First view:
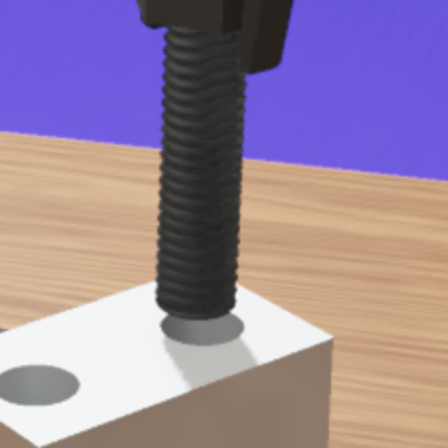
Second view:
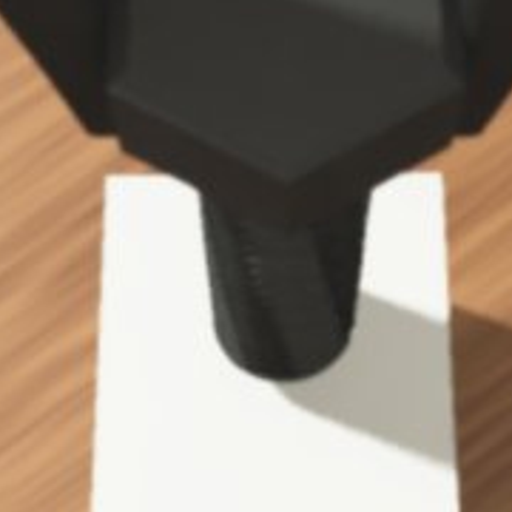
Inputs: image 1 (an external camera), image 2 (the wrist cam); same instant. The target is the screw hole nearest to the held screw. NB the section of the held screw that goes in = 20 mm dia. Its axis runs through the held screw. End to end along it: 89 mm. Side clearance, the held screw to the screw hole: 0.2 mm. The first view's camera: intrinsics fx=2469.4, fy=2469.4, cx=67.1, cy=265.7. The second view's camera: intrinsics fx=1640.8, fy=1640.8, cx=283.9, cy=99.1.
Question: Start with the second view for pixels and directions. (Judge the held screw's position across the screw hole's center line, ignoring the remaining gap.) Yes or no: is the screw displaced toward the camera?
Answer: Yes
